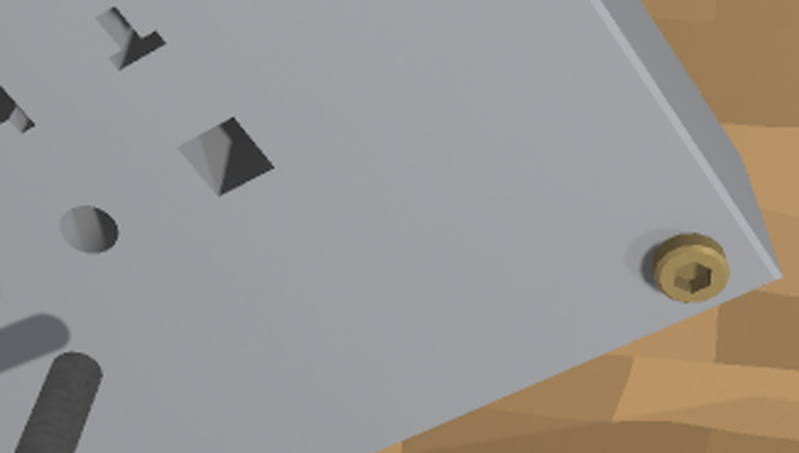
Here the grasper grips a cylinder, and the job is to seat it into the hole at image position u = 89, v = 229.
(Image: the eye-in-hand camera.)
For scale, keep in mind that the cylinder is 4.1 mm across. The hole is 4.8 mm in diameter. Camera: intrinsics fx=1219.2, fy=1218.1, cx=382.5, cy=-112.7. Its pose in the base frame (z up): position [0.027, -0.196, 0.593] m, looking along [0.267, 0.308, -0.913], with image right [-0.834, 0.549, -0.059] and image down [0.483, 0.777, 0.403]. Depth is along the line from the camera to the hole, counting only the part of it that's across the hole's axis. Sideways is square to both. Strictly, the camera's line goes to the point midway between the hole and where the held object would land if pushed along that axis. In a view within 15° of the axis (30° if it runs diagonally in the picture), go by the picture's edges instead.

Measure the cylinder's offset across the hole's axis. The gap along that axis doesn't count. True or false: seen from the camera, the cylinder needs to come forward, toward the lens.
True
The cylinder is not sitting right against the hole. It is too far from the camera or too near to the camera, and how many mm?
Too far from the camera, by 7.6 mm.
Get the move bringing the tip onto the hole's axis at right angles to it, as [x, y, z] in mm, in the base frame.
[-4.5, -7.0, 0.0]
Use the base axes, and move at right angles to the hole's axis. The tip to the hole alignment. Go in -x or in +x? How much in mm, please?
4.5 mm -x
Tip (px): (76, 371)
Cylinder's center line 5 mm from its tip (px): (56, 422)
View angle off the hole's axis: 42.5°
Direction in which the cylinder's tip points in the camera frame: [0.07, -0.39, 0.92]
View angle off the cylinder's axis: 47.5°
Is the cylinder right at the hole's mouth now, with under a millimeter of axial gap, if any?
No
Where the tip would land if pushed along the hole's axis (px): (100, 309)
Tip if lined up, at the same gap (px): (64, 289)
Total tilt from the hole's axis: 1.0°
